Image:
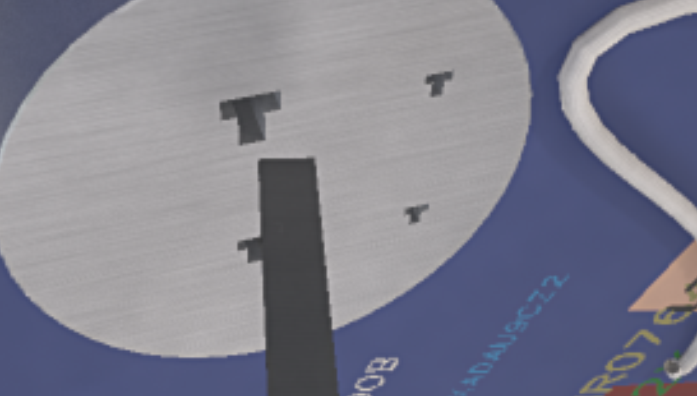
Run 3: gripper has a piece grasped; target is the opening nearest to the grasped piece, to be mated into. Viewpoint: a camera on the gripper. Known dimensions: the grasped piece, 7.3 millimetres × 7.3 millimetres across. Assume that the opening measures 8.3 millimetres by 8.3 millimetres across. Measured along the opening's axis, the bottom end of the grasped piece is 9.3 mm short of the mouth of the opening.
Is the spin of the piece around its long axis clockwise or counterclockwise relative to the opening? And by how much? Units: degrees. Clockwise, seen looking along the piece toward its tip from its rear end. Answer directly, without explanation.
0°

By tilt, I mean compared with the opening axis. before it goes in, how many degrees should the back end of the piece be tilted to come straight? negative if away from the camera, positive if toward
-4°

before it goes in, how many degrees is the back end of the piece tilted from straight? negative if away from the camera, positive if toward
+4°

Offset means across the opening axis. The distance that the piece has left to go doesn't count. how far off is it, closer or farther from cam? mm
farther, 3 mm

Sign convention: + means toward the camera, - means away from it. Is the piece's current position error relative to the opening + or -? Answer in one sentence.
The error is -.
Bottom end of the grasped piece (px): (286, 178)
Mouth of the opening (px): (251, 120)
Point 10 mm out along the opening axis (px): (271, 171)
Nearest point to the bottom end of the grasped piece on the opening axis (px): (270, 167)
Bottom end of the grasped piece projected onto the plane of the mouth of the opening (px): (267, 131)
